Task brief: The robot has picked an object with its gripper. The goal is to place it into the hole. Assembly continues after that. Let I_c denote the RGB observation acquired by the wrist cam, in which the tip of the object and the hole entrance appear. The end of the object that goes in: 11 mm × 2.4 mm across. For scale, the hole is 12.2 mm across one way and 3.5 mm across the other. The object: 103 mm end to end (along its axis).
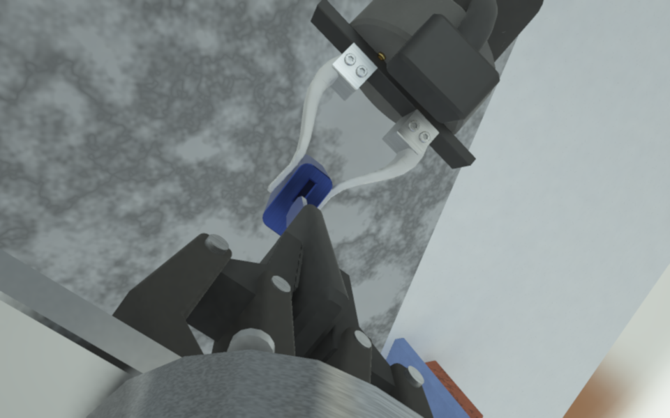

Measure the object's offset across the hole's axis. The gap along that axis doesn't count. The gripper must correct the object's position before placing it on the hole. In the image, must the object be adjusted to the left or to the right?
To the right

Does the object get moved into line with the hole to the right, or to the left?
right

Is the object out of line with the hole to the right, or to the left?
left

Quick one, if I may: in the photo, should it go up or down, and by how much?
Up, 4.3 mm

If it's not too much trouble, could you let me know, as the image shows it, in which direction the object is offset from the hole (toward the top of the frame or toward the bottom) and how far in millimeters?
Toward the bottom of the frame, 4.3 mm

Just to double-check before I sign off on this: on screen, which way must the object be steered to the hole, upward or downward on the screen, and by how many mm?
Upward, 4.3 mm

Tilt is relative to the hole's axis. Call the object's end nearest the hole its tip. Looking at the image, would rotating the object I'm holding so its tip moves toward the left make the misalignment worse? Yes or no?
Yes

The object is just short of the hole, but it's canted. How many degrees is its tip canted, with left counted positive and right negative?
+2°

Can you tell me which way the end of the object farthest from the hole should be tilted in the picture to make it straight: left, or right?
Left

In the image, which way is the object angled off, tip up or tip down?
Tip up
